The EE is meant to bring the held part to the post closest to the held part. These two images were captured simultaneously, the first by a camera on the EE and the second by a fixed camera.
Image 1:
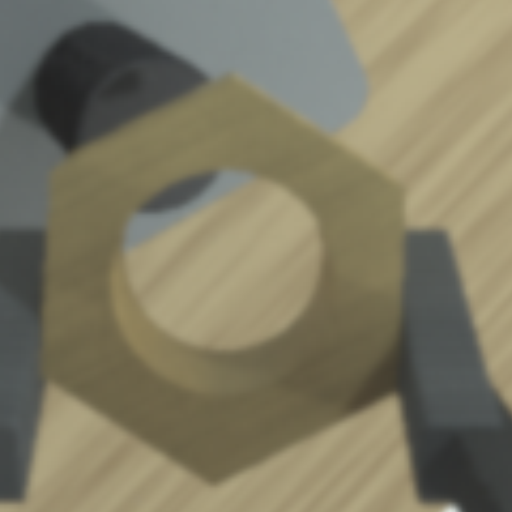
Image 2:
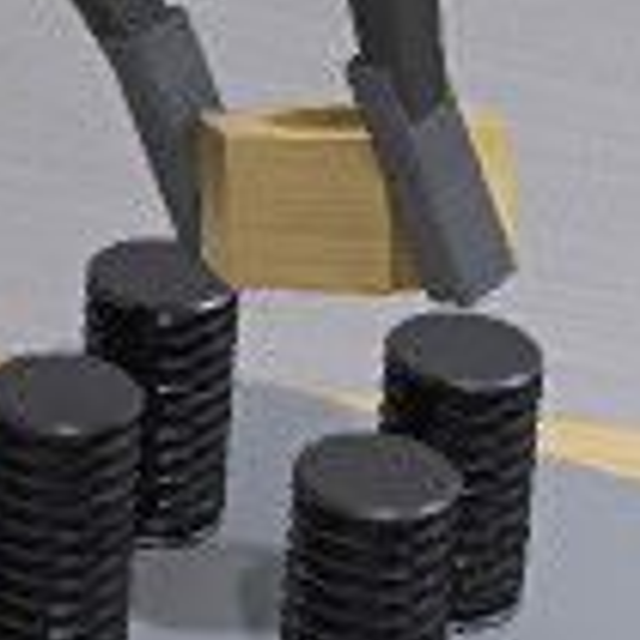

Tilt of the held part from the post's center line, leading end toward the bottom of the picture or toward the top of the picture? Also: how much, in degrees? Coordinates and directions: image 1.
Down, 8°
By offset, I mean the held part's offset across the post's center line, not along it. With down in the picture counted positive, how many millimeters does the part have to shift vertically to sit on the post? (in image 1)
-7.2 mm
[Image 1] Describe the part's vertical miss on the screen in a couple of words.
Too far down
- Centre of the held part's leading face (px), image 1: [222, 251]
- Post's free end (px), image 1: [157, 137]
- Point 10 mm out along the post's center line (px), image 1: [174, 152]
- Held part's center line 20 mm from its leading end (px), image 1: [223, 282]
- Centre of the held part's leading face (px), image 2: [356, 268]
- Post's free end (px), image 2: [376, 470]
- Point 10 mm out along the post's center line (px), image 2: [382, 406]
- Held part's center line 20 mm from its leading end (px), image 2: [350, 121]
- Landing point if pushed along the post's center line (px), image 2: [339, 485]
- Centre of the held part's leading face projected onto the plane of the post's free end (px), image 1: [156, 185]
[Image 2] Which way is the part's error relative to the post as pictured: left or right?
Left
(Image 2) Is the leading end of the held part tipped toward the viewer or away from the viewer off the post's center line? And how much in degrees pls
Toward, 17°
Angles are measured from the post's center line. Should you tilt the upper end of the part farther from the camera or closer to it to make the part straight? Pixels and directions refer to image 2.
closer
